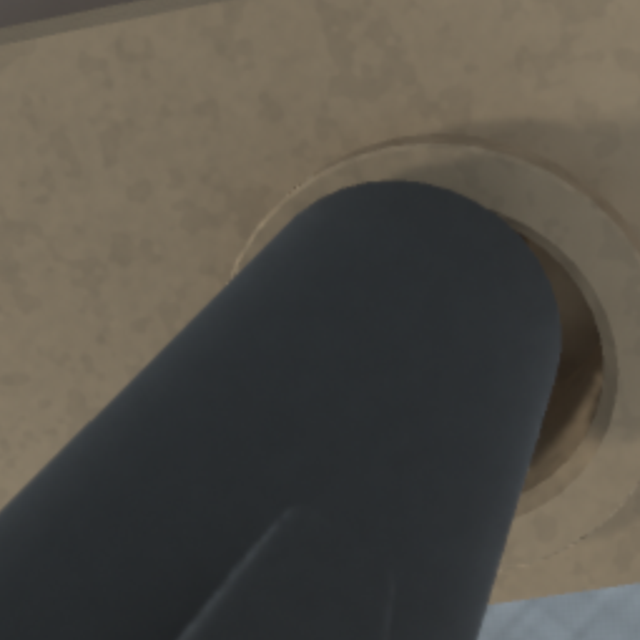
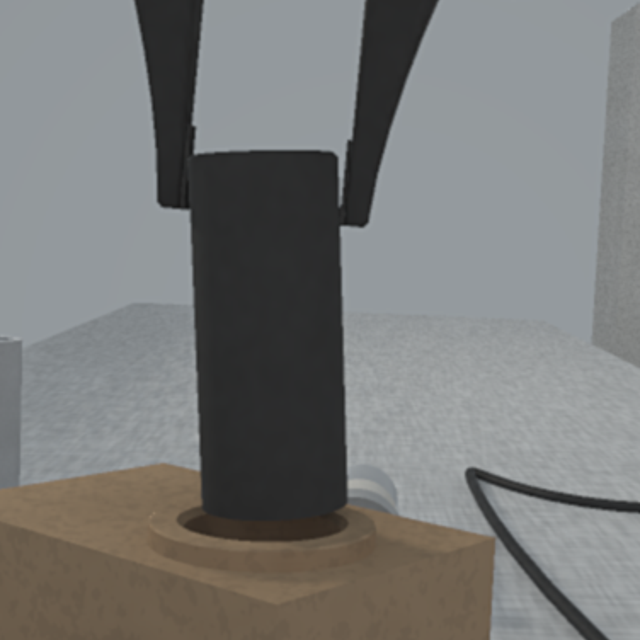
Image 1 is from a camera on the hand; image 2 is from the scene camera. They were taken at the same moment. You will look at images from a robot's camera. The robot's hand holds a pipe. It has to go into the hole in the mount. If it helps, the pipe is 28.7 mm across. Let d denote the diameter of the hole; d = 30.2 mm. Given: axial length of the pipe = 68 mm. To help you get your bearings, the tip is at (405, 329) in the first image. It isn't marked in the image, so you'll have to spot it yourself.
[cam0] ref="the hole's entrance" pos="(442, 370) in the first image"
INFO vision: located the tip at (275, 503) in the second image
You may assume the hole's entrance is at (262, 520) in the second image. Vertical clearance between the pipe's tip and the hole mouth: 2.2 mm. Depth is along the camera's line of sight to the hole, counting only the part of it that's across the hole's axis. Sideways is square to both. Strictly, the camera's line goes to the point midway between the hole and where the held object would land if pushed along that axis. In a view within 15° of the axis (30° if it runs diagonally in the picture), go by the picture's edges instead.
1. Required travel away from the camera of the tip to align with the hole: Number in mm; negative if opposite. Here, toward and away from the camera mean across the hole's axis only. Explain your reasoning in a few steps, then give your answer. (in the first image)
The first image: tip at (405, 329), hole at (442, 370)
The second image: tip at (275, 503), hole at (262, 520)
Let g be the gap along the axis, d the offset away from the first image's camera, and s the offset to the right in the first image
s ≈ -4.8 mm
In the first image it looks -2.0 mm out along the axis: 0.44 g + 0.9 d + 0.04 s = -2.0
In the second image it looks 3.3 mm out along the axis: 0.97 g - 0.04 d - 0.23 s = 3.3
Solving: g = 2.1 mm, d = -3.1 mm
=> 3.1

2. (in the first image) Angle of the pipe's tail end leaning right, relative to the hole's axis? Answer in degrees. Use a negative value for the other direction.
-1

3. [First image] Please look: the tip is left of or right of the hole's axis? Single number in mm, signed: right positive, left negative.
-4.8

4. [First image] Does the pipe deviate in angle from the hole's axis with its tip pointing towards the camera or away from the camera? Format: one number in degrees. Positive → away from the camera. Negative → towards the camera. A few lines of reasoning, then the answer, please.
If it were straight, the pipe would be seen about 25° from end-on
It's seen about 29° from end-on
Its tail end leans 29 - 25 = 4° away from the camera, so its tip points towards the camera
=> -4
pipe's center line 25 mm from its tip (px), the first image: (318, 477)
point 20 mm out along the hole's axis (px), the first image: (396, 474)
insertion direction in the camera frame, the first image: [0.05, -0.24, 0.97]
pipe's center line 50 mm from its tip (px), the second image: (266, 248)
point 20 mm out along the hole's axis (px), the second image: (266, 417)
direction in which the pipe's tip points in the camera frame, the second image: [0.03, 0.99, 0.10]
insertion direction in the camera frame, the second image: [-0.05, 0.99, 0.10]
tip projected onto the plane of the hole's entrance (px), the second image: (274, 514)
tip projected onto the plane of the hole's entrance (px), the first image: (410, 320)

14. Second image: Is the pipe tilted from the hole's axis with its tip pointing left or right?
right

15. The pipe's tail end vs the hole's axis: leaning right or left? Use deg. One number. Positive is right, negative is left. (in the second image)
-4
